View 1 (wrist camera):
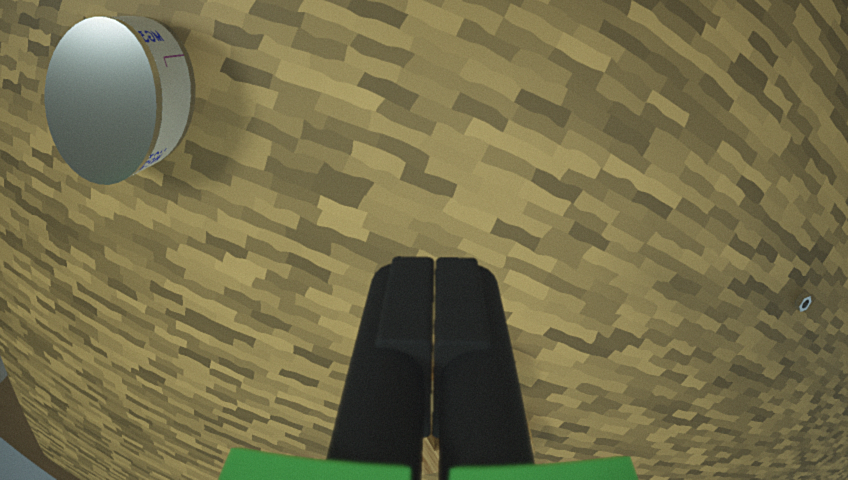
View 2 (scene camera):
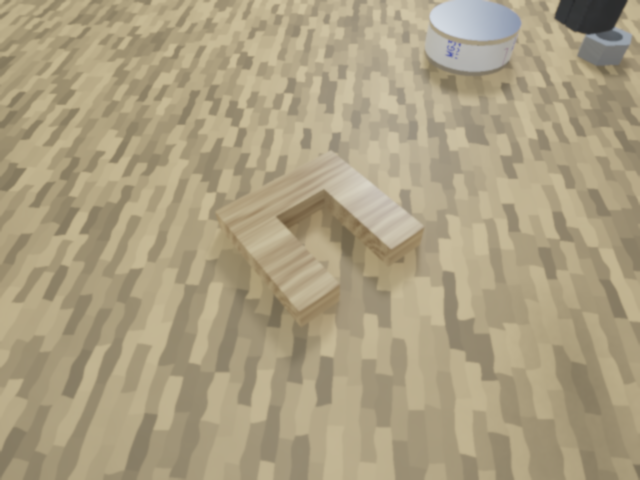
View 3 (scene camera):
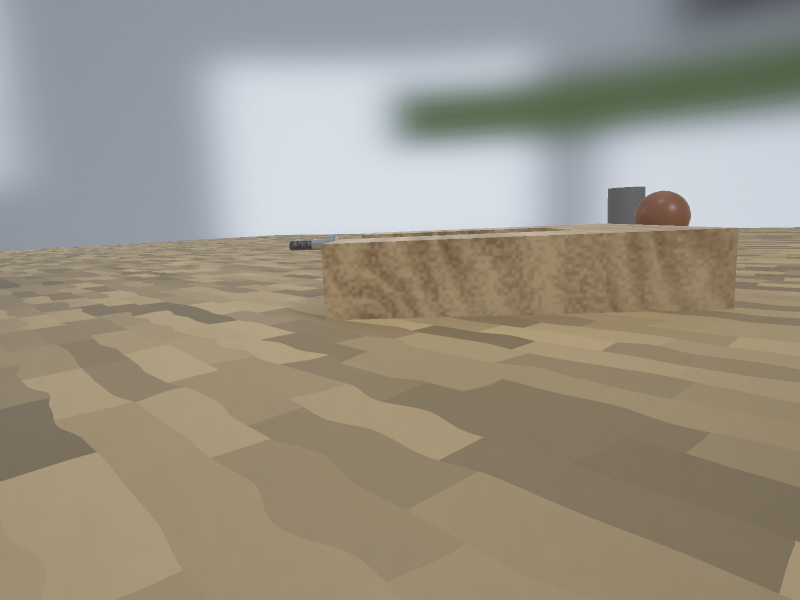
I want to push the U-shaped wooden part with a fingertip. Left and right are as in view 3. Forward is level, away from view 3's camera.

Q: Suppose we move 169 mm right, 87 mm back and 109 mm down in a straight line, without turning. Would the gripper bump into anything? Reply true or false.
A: true
